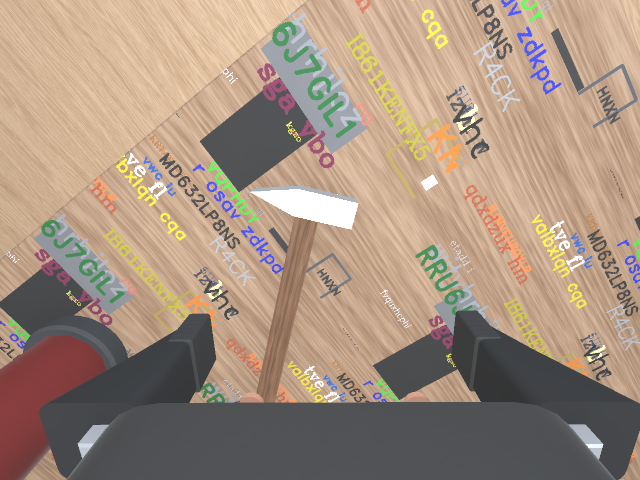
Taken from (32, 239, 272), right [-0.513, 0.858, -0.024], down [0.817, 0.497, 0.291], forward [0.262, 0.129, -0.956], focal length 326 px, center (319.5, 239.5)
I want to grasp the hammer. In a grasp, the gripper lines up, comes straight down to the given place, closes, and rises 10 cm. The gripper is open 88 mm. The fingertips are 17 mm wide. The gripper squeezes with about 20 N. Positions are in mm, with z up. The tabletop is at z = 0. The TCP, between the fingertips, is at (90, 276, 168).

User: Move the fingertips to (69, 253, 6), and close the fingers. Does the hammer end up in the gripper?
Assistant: No

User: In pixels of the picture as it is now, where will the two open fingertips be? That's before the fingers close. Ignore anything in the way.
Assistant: (265, 192) and (373, 189)

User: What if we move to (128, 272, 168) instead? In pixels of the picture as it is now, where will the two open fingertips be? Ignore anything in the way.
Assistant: (165, 403) and (386, 402)

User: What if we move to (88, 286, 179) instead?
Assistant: (231, 365) and (491, 363)
